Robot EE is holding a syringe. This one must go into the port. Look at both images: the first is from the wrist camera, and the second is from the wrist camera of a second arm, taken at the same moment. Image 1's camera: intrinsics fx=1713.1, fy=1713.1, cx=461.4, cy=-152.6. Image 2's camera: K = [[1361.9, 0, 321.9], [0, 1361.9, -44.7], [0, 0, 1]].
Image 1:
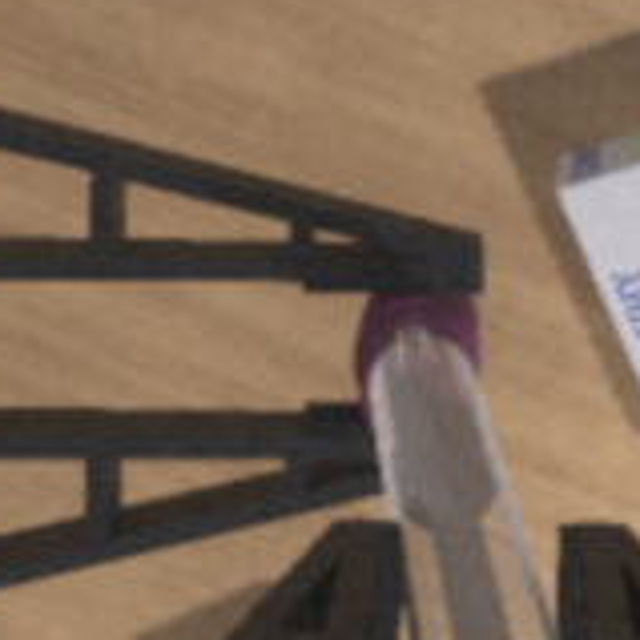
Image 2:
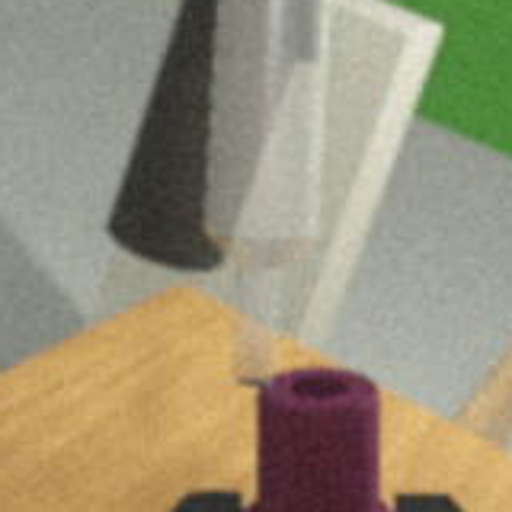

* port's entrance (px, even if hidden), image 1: (411, 395)
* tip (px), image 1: (411, 339)
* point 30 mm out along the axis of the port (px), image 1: (394, 516)
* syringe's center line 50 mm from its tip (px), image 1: (470, 587)
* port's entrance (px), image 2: (319, 386)
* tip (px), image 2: (252, 382)
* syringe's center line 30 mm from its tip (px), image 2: (272, 22)
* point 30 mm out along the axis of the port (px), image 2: (320, 28)
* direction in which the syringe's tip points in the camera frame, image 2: [-0.05, 1.00, -0.08]
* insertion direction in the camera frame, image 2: [-0.01, 1.00, 0.05]
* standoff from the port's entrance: 0 mm
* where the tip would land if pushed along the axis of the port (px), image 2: (252, 386)
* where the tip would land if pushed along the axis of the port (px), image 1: (411, 338)
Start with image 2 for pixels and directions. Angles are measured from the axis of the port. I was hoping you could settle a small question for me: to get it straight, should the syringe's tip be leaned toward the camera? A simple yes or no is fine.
No
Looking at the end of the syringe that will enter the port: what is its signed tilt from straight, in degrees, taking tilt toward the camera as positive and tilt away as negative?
7.1°
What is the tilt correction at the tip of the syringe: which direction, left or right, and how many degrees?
Right, 2.9°
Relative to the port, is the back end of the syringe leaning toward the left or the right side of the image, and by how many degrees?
Toward the right side, 2.9 degrees
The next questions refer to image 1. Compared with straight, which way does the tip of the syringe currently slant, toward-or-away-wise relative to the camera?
Toward the camera
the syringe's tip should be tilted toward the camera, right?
no
